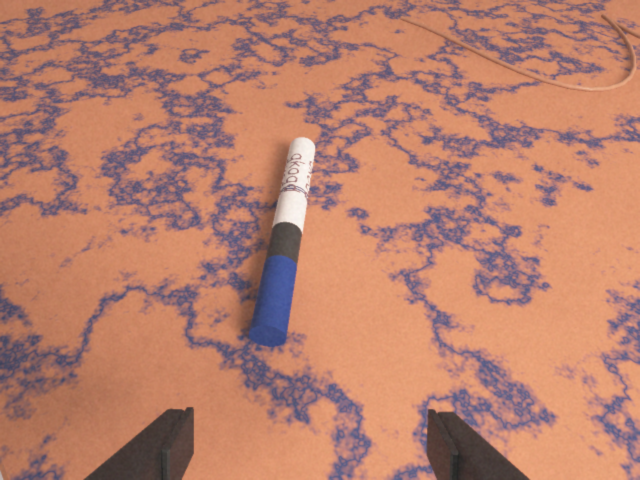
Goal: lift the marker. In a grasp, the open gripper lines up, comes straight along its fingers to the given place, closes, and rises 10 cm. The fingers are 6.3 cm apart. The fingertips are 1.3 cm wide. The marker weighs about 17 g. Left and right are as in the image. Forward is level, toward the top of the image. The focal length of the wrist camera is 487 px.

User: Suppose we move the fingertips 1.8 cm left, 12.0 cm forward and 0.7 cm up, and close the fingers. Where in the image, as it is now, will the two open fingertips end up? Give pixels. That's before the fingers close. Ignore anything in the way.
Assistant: [199, 149] and [344, 152]

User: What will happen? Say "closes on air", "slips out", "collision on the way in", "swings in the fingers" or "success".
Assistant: closes on air

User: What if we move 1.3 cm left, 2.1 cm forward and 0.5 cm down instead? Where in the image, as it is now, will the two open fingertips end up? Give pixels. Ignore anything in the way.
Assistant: [165, 370] and [371, 372]

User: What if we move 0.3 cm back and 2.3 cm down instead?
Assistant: [204, 472] and [415, 474]

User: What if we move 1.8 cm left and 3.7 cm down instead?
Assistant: [158, 477] and [352, 479]
